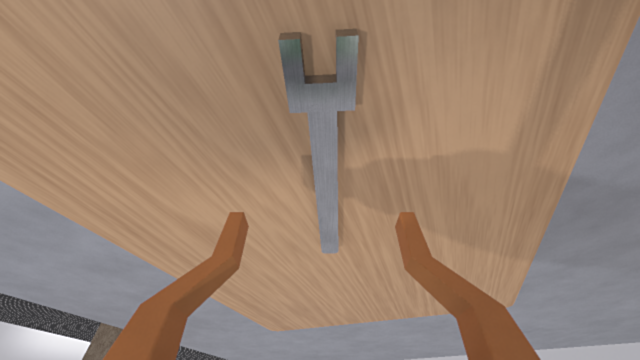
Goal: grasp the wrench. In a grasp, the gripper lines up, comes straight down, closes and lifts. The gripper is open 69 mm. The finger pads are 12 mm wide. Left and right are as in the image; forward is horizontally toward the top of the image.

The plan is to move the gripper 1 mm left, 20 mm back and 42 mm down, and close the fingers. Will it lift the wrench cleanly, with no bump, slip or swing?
No.

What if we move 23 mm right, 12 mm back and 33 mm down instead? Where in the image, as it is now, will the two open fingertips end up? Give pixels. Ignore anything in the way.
[301, 183] and [420, 184]
